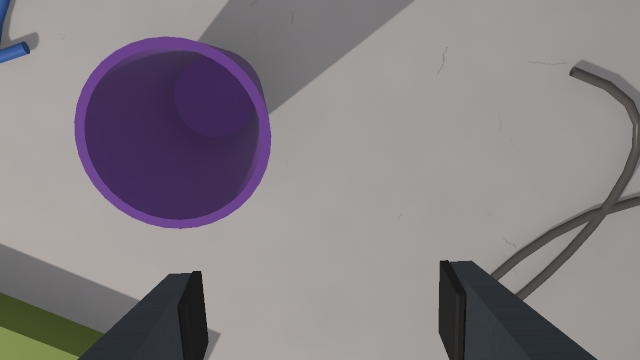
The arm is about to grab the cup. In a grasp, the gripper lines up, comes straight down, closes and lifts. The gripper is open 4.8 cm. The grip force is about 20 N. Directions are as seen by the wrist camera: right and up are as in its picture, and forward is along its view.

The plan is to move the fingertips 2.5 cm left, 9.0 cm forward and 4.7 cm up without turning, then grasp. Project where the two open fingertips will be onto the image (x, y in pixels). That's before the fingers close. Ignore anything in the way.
(185, 122) and (319, 116)

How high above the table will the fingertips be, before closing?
9.4 cm

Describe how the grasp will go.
It's held firmly, and lifts cleanly.

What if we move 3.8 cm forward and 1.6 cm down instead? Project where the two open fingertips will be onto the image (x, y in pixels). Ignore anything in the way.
(232, 337) and (410, 329)

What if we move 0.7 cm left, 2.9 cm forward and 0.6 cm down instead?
(198, 304) and (386, 295)

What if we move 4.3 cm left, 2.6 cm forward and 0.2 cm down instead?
(53, 291) and (245, 283)
